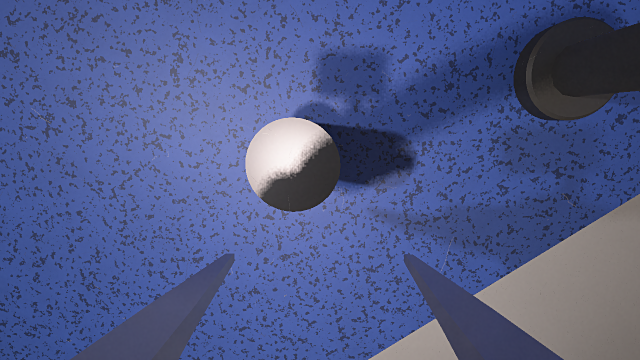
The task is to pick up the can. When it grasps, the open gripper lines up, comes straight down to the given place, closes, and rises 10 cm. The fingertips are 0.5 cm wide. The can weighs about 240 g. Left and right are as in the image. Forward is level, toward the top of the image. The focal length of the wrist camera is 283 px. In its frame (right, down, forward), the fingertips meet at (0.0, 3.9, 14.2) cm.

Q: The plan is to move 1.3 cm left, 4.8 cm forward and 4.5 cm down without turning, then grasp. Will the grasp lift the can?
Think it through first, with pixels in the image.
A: Open fingertips: (231, 153) and (366, 154)
Their height above the table: 11.3 cm
Way in: clear.
The fingers overlap it by 2.1 cm from their tips.
Width at the pads: 5.2 cm
Once gripped, the pads press on it about 5° from head-on.
Weight: about 240 g
Center of mass: (300, 154), 0.5 cm horizontally from the middle of where it's gripped
The pads can hold that.
Answer: Yes

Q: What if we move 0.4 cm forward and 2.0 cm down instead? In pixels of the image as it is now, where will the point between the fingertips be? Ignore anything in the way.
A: (319, 233)

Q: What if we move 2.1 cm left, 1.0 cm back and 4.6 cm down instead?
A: (287, 240)

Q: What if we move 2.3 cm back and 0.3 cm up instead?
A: (319, 302)

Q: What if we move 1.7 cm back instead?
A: (319, 288)

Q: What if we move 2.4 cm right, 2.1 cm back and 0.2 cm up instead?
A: (365, 297)

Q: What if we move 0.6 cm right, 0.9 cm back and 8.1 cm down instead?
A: (326, 220)

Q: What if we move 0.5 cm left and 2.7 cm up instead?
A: (306, 287)

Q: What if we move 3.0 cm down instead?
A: (319, 234)
